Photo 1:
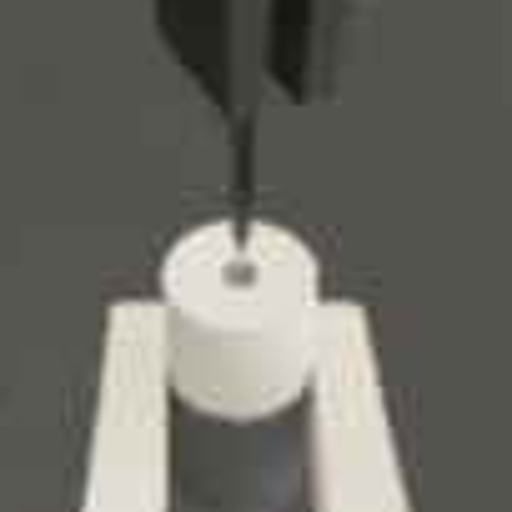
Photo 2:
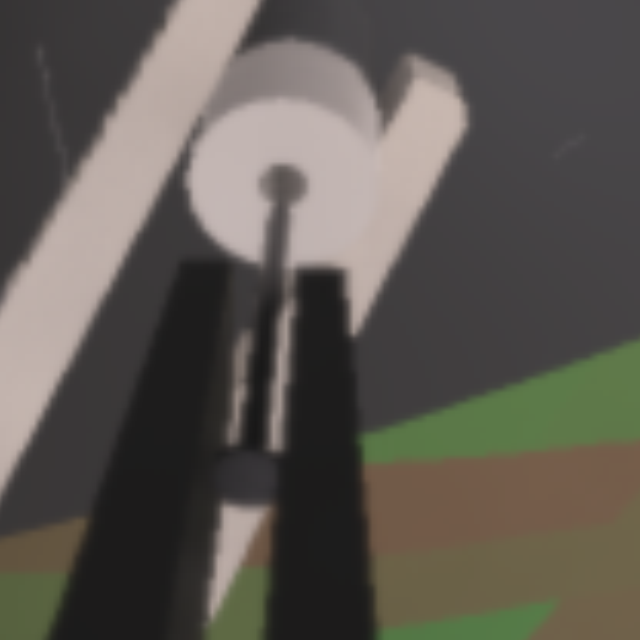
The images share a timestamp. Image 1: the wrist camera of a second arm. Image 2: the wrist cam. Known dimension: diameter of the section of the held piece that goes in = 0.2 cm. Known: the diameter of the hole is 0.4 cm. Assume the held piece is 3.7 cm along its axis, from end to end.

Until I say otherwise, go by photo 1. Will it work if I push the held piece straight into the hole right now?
Yes. It's lined up and straight, so guide it straight in.
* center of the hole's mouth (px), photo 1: [240, 274]
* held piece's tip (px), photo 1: [240, 254]
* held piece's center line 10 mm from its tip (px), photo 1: [242, 181]
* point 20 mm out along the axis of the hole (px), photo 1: [244, 125]
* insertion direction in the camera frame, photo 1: [0.01, 0.74, 0.67]
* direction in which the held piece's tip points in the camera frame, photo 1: [0.01, 0.74, 0.67]
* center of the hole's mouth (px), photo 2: [283, 185]
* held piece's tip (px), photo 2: [281, 200]
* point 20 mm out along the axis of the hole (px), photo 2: [268, 309]
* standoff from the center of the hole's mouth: 2.9 mm
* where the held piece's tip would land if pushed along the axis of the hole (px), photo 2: [283, 185]
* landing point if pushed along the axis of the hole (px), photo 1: [240, 274]
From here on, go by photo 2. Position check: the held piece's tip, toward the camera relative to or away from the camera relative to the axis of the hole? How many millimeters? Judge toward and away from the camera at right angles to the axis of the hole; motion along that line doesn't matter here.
0.0 mm
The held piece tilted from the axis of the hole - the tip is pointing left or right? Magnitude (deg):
0°
